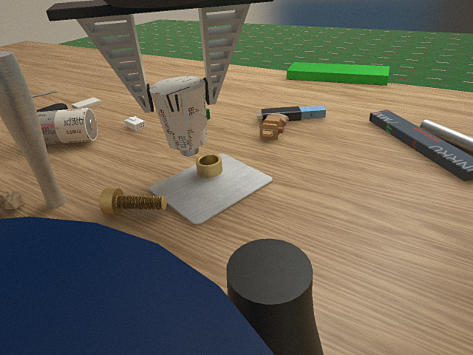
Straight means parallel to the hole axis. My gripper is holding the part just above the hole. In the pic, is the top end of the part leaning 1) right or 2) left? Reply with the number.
2

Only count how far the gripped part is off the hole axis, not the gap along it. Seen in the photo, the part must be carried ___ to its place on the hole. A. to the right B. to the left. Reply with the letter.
A
